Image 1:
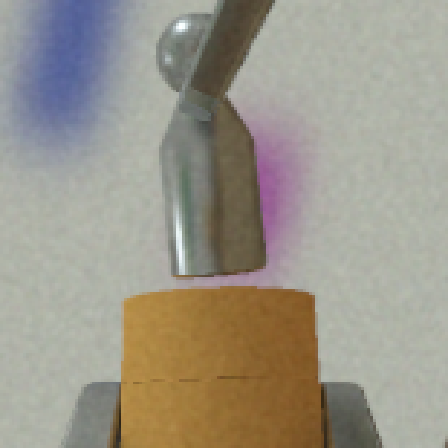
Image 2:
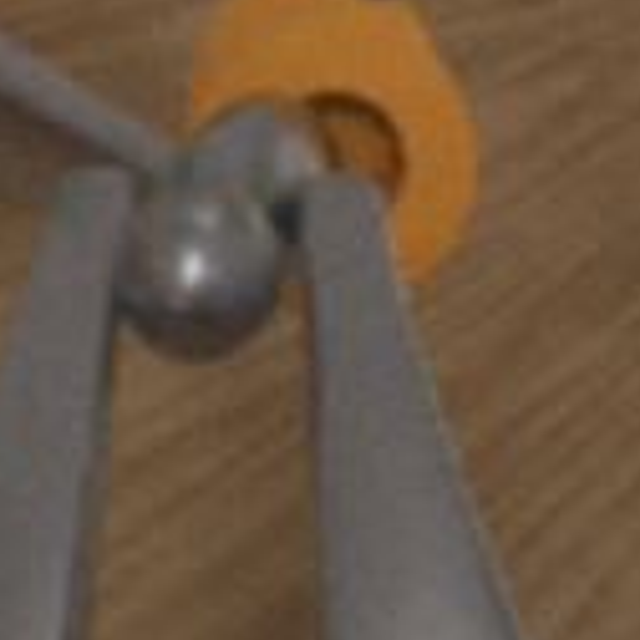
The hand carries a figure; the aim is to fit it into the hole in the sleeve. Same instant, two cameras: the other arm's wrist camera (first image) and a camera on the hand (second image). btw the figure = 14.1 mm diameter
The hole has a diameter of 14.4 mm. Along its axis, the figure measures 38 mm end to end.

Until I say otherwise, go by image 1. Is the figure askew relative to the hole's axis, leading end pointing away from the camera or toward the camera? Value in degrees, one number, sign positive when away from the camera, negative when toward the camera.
13
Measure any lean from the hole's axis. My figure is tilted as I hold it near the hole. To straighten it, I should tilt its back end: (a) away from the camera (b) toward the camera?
a
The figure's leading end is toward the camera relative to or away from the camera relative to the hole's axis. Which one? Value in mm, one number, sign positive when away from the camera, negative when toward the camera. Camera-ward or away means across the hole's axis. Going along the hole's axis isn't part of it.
-6
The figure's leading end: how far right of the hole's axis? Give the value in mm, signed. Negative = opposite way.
0
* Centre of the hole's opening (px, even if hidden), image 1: (219, 300)
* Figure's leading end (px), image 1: (218, 272)
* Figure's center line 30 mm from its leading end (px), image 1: (199, 64)
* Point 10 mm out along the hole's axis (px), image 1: (217, 232)
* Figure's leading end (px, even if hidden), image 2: (269, 166)
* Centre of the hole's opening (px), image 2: (332, 164)
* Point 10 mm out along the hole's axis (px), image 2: (342, 204)
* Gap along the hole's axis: 3 mm
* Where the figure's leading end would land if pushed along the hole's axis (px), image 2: (267, 154)
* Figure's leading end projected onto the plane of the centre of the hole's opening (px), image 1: (219, 294)
